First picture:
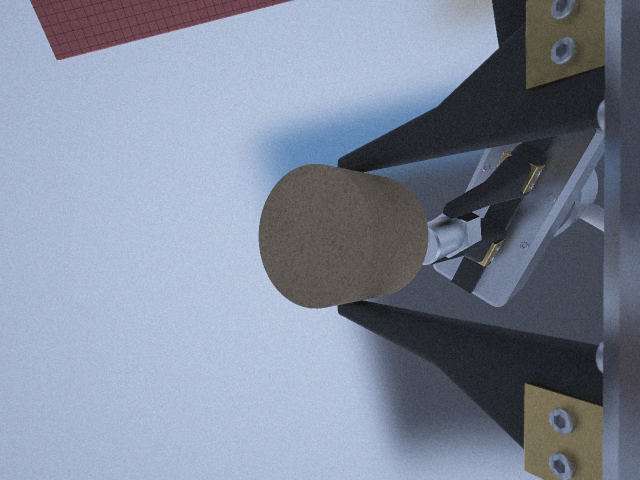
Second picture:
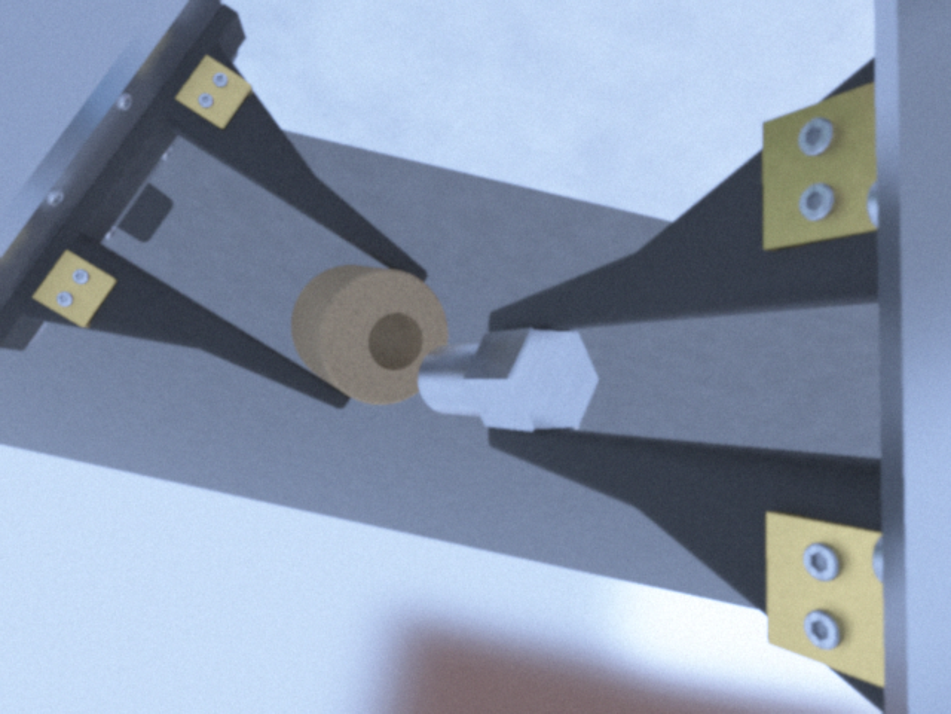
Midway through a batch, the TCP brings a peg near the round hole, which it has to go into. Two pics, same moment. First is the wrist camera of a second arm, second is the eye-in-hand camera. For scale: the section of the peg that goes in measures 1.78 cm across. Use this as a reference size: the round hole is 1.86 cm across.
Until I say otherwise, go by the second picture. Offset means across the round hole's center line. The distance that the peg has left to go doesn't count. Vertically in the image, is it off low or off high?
Low
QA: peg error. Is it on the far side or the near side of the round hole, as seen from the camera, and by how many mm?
Near side, 1.8 mm
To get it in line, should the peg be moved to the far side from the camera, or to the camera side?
To the far side from the camera, 1.8 mm.
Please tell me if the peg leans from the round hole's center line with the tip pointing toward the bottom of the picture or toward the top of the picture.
down
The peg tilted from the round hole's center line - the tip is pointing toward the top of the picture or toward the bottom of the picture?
down
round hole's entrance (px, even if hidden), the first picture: [366, 234]
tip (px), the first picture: [420, 245]
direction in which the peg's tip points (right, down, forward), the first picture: [-0.62, 0.19, -0.76]
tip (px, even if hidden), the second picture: [446, 379]
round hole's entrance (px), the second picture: [396, 341]
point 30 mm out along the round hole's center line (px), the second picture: [435, 355]
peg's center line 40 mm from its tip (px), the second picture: [539, 379]
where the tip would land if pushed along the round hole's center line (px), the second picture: [385, 353]
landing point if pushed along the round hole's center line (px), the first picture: [368, 247]
